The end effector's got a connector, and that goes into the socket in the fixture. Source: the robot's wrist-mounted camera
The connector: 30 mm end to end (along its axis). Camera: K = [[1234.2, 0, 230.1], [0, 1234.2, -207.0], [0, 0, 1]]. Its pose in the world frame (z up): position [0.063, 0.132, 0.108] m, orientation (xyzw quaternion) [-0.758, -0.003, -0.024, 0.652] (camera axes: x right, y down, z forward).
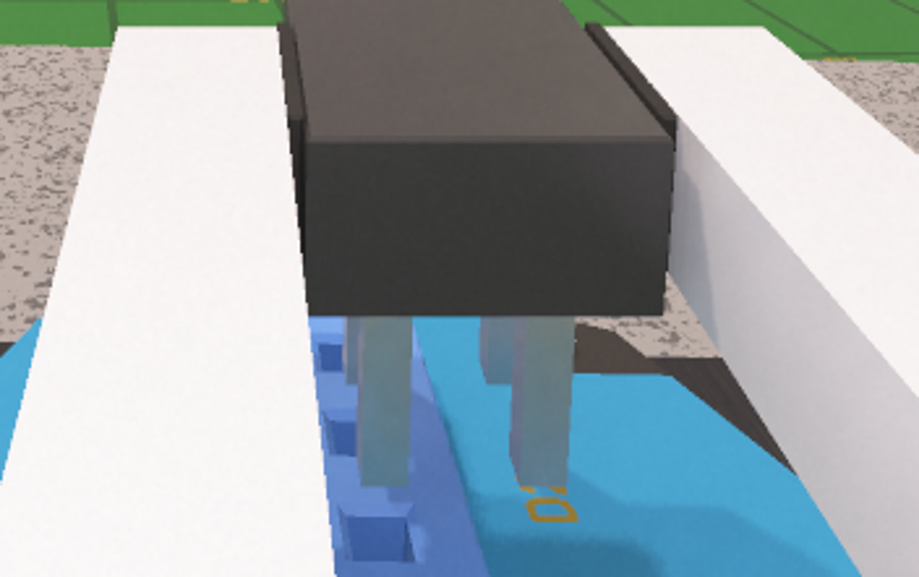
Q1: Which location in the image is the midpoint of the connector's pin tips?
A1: (434, 372)
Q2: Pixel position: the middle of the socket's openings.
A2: (294, 430)
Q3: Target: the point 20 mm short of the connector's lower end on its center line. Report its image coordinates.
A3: (440, 156)
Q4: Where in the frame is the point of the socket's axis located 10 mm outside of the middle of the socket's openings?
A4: (300, 328)
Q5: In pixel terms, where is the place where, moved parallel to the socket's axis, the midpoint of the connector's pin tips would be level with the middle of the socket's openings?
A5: (428, 456)
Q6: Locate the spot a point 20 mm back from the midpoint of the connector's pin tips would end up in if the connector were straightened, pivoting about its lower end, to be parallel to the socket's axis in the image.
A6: (449, 154)
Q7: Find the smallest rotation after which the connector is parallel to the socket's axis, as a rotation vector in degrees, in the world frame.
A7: [-1, 2, 0]
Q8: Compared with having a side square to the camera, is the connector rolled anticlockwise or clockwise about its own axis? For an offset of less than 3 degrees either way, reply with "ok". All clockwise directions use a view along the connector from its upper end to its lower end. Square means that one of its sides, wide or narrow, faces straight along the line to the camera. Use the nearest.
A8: Anticlockwise
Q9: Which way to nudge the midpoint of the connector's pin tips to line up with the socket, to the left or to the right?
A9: Left
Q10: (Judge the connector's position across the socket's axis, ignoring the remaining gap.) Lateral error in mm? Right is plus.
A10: 11.9 mm
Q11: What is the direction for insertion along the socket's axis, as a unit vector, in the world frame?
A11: [0.00, 0.00, -1.00]
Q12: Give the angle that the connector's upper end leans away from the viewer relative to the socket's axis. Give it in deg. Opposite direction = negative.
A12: -1
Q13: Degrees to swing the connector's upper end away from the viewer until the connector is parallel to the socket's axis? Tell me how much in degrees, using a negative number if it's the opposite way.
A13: 1
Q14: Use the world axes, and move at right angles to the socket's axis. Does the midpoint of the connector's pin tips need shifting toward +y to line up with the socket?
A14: Yes
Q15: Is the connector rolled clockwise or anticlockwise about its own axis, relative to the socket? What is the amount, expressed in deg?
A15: Clockwise, 1 degree
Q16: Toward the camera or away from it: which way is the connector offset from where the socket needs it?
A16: Toward
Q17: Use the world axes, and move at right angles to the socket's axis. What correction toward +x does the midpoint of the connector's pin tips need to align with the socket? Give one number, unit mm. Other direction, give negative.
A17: -11.5
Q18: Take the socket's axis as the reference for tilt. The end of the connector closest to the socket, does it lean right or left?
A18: It leans right.
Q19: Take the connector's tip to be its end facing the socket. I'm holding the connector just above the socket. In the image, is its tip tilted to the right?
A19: Yes
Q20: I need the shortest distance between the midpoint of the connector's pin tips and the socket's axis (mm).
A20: 11.9 mm
